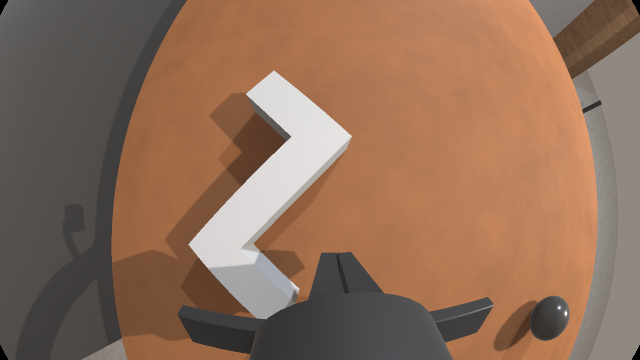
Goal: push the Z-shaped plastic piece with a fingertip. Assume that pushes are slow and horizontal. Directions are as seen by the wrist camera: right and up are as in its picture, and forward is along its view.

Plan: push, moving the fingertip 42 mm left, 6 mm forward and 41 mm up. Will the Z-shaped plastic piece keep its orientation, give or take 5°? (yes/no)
yes

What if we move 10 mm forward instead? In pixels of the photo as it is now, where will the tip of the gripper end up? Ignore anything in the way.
(334, 255)

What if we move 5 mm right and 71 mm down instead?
(340, 355)
